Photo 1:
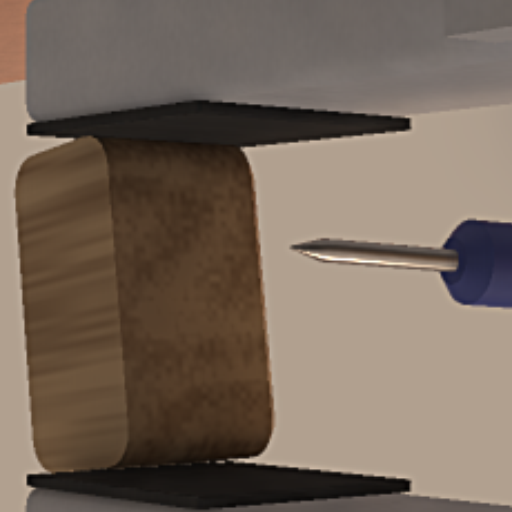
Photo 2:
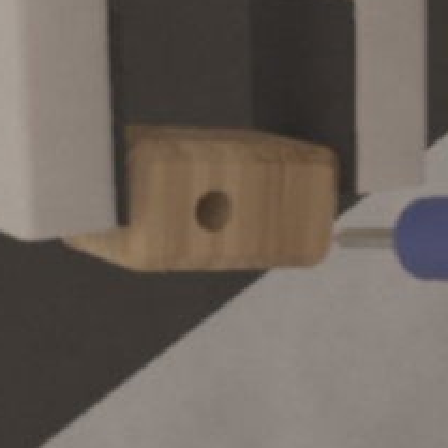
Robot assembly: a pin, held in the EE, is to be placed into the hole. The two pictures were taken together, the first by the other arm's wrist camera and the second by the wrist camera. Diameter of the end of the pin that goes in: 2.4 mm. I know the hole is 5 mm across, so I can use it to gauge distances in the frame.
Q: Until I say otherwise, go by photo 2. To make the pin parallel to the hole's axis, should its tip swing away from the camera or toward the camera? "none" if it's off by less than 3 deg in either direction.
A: toward
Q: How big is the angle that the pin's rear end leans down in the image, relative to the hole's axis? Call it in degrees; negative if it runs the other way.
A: -8
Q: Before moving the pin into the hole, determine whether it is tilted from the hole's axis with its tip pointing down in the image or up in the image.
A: down
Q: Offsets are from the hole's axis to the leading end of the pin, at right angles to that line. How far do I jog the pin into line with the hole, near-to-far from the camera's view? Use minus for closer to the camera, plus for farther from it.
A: -9.9 mm
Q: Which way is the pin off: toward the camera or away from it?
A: Away from the camera, 9.9 mm.
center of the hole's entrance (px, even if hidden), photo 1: (230, 345)
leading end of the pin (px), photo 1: (291, 247)
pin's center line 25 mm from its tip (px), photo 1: (497, 264)
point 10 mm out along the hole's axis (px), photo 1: (310, 344)
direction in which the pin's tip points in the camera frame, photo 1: [-0.89, -0.06, -0.44]
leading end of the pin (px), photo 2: (331, 238)
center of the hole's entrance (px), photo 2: (214, 210)
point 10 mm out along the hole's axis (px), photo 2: (259, 224)
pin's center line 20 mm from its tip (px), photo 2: (422, 238)
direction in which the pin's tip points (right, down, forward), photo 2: [-0.59, -0.01, 0.81]
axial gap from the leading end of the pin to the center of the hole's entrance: 10.0 mm
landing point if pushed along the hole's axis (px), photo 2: (285, 224)
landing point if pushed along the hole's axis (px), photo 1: (211, 245)
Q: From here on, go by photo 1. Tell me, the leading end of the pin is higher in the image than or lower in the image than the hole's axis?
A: higher
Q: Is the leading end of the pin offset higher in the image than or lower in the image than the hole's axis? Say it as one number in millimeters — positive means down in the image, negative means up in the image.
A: -9.5
